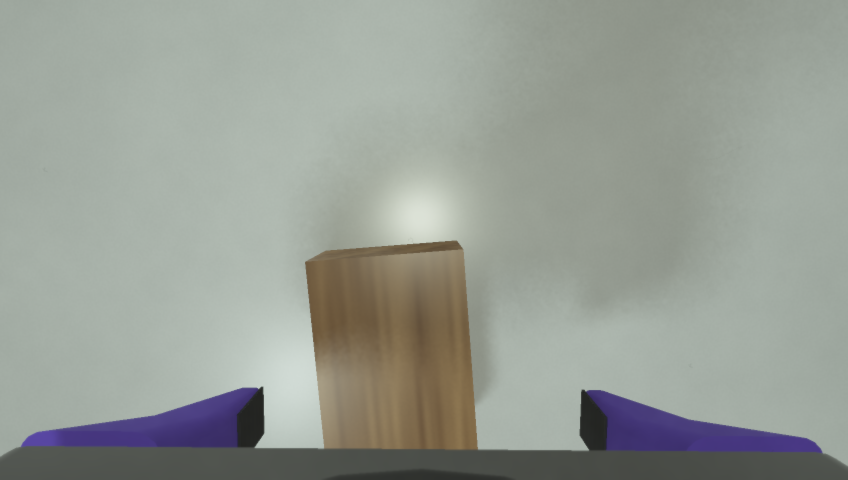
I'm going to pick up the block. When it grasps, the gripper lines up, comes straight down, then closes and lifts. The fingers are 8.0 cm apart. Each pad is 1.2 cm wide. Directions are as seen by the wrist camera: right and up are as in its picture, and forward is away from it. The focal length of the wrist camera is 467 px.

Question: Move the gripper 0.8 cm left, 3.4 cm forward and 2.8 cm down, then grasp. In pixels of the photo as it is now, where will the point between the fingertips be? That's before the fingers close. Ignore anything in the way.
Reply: (396, 460)

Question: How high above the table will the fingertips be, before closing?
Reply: 1.4 cm

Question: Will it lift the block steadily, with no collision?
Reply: No
